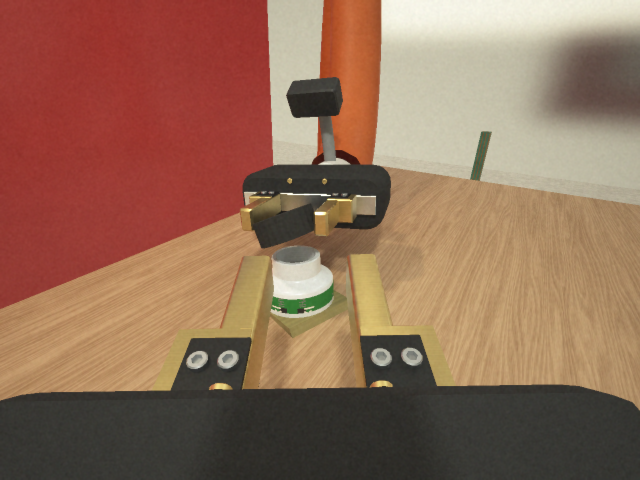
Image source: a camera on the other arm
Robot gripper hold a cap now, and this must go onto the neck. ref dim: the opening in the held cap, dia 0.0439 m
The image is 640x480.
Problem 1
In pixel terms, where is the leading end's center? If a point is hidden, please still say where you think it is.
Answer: [290, 237]
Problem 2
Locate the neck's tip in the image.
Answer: [295, 254]
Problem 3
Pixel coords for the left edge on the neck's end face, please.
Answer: [272, 256]
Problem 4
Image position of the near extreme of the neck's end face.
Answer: [296, 264]
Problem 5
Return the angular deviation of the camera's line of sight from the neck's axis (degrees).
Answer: 67
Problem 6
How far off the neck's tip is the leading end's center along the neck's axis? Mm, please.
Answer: 22 mm
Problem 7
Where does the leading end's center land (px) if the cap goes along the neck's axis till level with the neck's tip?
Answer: [292, 261]
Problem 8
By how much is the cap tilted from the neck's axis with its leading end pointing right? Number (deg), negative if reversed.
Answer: 16
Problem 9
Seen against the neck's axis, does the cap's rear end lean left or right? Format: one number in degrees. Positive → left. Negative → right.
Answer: 16
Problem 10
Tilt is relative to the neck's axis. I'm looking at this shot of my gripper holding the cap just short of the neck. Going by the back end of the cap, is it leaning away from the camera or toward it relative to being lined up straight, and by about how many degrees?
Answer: Away from the camera, 15°
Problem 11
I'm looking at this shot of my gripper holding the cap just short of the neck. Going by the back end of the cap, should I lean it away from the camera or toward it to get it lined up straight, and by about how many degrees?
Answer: Toward the camera, 15°
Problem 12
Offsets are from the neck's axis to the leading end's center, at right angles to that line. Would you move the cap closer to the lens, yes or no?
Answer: No
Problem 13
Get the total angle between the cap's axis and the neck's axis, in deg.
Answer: 22
